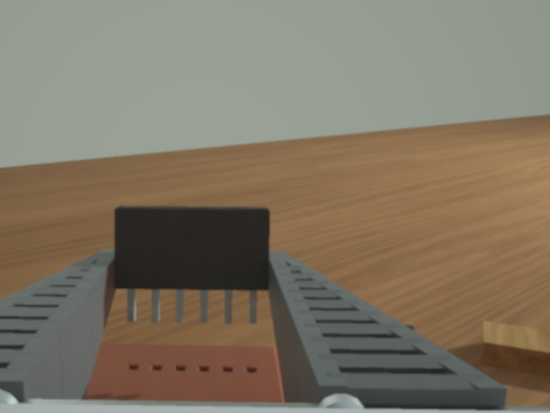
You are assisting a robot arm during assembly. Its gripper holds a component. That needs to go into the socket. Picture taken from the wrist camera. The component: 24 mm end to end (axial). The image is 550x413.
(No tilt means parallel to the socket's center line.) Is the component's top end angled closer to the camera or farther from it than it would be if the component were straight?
It's angled farther from the camera.
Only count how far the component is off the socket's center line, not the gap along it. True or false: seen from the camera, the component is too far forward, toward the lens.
True
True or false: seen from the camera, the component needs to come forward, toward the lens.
False
